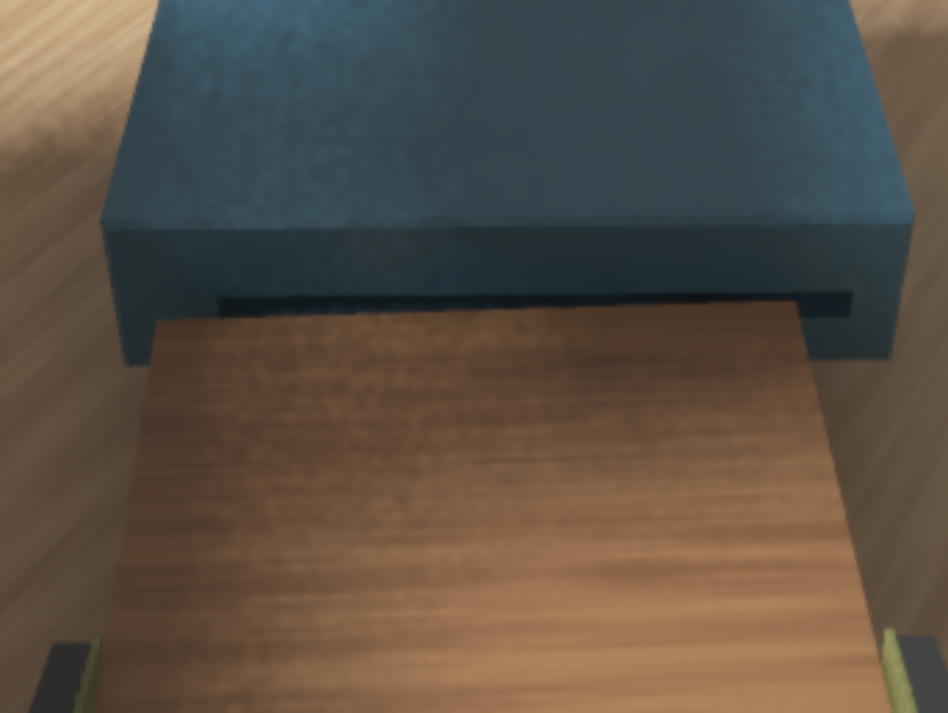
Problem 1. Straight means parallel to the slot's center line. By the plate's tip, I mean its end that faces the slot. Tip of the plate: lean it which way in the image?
Right
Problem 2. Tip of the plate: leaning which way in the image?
Left
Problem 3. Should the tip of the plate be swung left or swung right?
It should be swung right.
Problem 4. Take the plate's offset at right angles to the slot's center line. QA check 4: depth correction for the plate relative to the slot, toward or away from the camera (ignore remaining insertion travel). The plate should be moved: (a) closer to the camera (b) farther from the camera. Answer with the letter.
b
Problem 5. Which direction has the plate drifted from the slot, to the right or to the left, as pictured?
It has drifted to the left.
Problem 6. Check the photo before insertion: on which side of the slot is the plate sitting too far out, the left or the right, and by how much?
The left, 6 mm
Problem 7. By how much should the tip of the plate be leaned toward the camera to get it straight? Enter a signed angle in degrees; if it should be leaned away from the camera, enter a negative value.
-3°
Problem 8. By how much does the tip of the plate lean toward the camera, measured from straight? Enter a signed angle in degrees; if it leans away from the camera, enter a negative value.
3°
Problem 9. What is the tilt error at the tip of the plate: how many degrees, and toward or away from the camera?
3° toward the camera
